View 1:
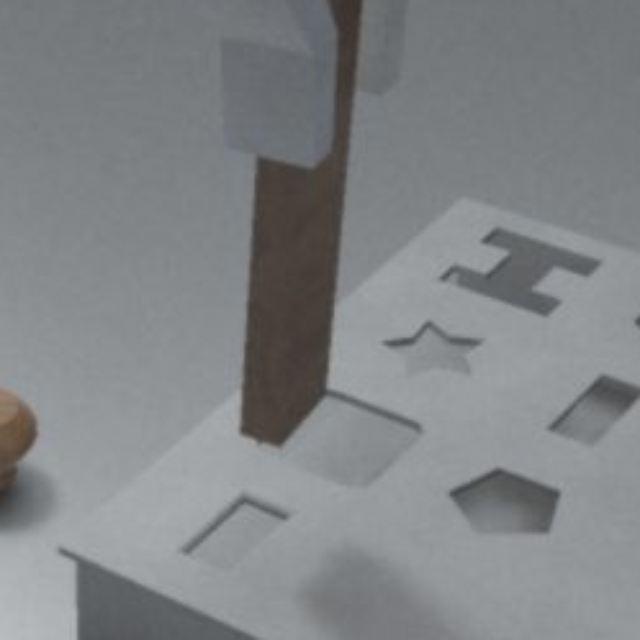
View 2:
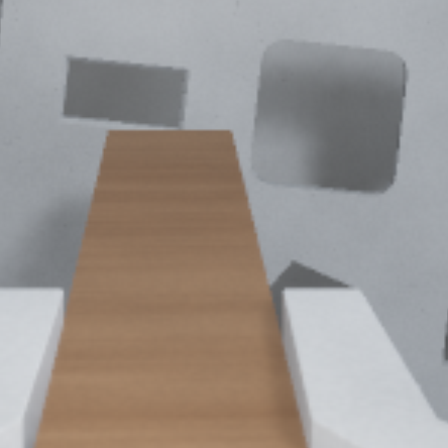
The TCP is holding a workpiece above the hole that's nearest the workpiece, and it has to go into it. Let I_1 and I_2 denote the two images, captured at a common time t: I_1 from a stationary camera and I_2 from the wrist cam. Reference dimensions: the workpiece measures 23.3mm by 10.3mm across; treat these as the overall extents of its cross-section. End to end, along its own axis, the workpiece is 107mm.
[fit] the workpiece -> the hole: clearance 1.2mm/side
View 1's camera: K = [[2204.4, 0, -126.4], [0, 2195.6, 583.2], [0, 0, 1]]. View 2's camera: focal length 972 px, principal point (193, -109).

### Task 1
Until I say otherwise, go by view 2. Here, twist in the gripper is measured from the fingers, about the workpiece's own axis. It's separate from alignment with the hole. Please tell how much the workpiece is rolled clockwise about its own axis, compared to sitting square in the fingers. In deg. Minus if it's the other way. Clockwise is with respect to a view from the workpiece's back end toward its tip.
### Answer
0.0
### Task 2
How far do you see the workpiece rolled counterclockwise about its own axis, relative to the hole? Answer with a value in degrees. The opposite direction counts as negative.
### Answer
+6.3
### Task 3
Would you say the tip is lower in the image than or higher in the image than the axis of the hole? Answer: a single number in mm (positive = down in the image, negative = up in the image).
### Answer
+5
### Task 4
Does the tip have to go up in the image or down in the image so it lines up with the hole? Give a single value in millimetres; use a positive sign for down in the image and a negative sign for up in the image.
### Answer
-5
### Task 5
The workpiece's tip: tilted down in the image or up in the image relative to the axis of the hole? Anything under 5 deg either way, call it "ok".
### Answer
ok
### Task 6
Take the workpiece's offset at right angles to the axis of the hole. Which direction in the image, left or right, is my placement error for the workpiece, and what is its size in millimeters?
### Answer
Right, 11 mm
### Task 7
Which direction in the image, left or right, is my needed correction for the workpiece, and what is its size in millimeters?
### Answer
Left, 11 mm
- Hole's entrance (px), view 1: (237, 532)
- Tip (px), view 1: (283, 414)
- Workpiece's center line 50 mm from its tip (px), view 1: (297, 226)
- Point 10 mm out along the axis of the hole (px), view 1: (238, 499)
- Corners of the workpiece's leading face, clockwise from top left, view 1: (285, 382), (326, 395), (280, 448), (239, 434)
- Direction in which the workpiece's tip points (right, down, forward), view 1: [0.06, 0.76, 0.65]
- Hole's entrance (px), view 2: (123, 95)
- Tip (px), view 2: (169, 157)
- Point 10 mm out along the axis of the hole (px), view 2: (120, 106)
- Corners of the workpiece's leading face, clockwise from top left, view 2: (107, 130), (231, 129), (231, 184), (107, 185)
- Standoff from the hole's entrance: 29 mm
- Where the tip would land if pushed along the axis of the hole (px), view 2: (171, 119)
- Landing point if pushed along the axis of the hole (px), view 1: (277, 514)
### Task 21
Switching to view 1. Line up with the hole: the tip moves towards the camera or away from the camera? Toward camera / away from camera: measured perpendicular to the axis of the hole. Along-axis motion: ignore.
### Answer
Towards
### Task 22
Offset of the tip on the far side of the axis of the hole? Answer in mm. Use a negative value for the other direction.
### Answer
+7
